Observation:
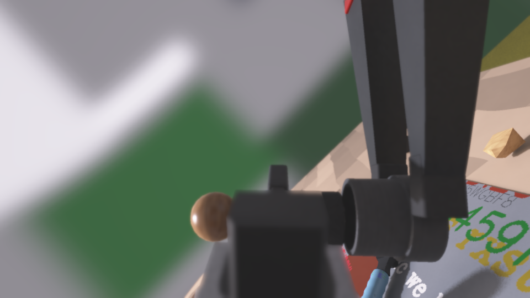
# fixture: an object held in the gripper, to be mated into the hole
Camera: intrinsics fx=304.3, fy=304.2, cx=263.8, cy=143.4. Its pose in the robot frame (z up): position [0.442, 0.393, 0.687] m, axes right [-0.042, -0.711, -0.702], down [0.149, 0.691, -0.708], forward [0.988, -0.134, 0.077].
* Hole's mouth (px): [347, 215]
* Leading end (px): [339, 219]
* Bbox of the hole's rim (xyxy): [341, 183, 356, 250]
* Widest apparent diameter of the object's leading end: 54 px
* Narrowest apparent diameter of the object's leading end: 10 px
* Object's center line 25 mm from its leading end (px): [276, 217]
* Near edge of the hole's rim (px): [356, 215]
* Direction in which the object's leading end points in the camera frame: [1.00, 0.01, -0.05]
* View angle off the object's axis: 79°
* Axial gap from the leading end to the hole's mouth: 2.3 mm
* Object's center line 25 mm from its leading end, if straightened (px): [276, 217]
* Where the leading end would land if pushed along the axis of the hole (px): [345, 219]
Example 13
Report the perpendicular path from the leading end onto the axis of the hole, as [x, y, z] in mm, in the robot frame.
[-4.3, -1.0, 1.4]
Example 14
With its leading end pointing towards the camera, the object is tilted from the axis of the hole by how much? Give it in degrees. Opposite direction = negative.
0
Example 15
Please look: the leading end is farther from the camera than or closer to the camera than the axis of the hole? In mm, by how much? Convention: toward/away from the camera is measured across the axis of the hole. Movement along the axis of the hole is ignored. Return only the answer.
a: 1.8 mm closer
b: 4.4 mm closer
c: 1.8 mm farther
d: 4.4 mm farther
d
